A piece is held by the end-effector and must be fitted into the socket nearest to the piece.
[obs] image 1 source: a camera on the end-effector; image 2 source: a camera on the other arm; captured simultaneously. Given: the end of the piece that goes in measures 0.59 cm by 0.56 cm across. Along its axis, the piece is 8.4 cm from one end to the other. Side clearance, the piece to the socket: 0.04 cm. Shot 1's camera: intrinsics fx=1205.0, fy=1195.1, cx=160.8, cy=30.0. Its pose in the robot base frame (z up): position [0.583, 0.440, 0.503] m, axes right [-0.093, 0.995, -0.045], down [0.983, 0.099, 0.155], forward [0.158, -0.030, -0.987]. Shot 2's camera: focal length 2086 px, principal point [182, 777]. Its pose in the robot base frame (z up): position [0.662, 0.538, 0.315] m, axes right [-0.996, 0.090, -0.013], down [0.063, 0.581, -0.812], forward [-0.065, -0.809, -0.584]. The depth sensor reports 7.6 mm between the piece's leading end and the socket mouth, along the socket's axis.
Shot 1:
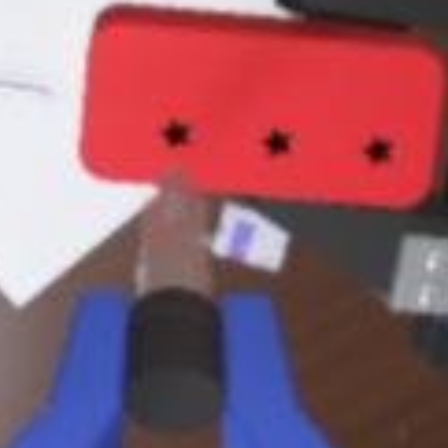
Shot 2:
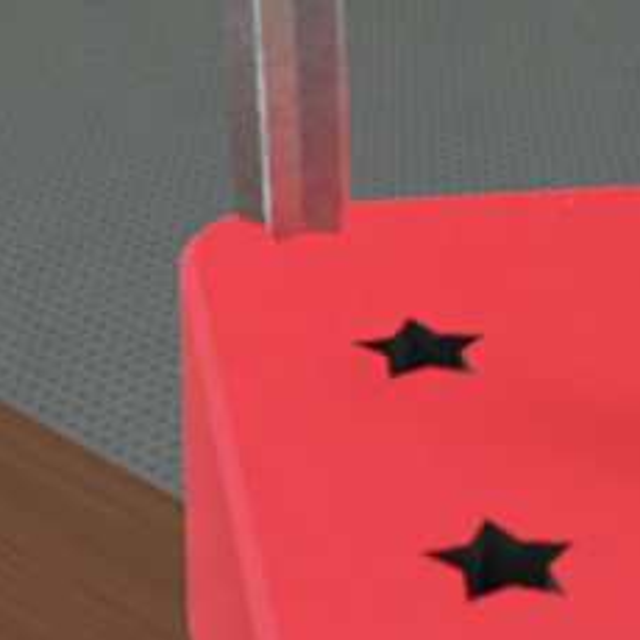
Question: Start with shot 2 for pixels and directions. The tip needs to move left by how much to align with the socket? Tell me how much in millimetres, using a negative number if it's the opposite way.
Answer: -7

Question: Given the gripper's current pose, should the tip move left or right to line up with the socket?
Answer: Right

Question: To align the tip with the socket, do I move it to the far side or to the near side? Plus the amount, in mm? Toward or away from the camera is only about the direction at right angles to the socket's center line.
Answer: 1 mm to the far side

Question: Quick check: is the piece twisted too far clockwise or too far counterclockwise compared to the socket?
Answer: counterclockwise

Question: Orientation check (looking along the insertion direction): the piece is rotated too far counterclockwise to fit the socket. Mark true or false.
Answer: True

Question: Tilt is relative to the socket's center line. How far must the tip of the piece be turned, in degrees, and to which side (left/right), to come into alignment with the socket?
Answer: 3 degrees, left

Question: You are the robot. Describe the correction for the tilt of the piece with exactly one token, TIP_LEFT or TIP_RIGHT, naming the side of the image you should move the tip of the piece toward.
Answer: TIP_LEFT

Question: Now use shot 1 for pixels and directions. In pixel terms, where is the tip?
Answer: [173, 177]

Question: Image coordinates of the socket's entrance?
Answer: [176, 133]

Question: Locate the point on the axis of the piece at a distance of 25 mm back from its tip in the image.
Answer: [174, 225]

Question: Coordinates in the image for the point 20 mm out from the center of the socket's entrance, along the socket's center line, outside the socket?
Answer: [178, 162]

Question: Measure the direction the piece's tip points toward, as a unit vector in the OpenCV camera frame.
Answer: [0.01, -0.22, 0.97]

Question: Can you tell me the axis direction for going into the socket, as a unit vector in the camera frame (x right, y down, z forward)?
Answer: [-0.01, -0.17, 0.98]

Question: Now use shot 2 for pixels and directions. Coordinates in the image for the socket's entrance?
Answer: [421, 349]

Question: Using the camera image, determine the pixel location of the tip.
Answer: [296, 220]

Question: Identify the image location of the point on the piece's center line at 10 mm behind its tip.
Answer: [287, 20]

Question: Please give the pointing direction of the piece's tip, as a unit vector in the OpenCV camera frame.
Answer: [0.08, 0.78, 0.62]

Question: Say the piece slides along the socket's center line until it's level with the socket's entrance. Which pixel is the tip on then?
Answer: [294, 357]

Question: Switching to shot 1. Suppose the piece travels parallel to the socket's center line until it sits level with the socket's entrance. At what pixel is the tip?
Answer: [173, 166]

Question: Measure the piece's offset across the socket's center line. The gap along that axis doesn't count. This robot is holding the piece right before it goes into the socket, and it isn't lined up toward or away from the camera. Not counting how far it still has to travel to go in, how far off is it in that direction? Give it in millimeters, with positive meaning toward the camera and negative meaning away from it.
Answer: -7 mm

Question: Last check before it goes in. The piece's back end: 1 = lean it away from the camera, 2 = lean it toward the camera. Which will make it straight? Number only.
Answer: 2

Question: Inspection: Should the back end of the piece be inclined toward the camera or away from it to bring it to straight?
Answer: The back end should be inclined 3° toward the camera.
